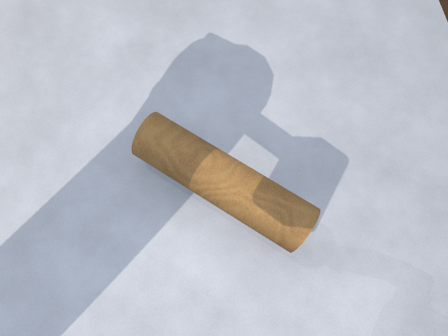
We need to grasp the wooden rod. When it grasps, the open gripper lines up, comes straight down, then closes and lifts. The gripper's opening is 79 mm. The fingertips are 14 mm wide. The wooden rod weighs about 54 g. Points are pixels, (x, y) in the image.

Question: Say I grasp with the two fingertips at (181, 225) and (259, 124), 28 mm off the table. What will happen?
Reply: It slips out of the fingers as they lift.
